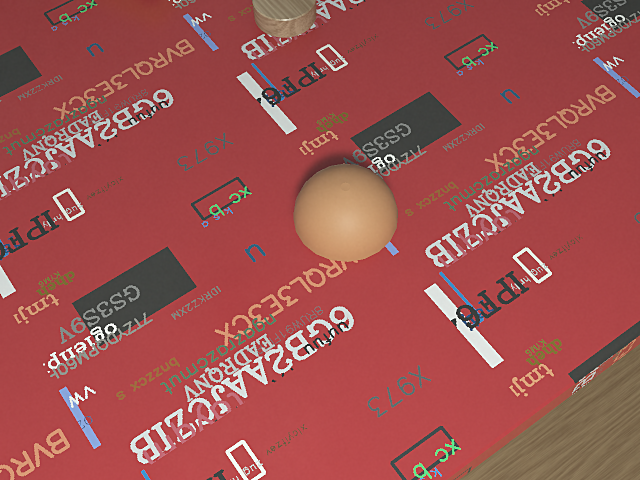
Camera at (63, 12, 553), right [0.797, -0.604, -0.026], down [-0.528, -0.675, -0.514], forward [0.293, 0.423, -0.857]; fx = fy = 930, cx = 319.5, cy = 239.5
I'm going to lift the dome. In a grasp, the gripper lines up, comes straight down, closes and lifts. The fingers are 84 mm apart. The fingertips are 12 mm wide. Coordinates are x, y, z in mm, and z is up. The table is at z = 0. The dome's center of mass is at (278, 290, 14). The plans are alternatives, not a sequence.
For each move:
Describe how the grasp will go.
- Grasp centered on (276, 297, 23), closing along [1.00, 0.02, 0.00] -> It slips out of the fingers as they lift.
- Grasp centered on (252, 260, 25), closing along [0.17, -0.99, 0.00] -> A finger catches its edge, and pushes it aside.
